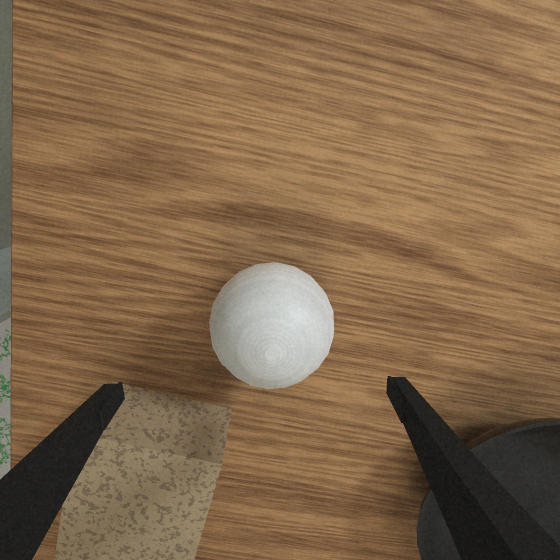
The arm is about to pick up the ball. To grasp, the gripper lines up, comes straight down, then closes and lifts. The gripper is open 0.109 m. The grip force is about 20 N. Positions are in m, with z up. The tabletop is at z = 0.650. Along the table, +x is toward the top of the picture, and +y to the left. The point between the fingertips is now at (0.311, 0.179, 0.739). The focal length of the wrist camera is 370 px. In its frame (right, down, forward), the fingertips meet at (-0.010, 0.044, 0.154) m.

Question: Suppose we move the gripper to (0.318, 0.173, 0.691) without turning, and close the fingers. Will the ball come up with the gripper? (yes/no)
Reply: yes

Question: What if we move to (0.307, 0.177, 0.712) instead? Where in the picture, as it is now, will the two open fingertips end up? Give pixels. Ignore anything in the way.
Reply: (149, 365) and (373, 360)

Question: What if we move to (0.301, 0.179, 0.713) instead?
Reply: (146, 376) and (368, 371)

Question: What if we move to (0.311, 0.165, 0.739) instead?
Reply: (156, 389) and (419, 383)

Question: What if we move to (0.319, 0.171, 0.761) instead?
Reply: (116, 404) and (426, 397)

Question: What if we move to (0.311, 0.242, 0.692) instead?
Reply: (38, 340) and (243, 335)

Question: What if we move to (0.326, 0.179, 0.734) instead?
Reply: (123, 352) and (386, 346)

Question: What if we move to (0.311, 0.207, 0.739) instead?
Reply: (54, 390) and (317, 384)
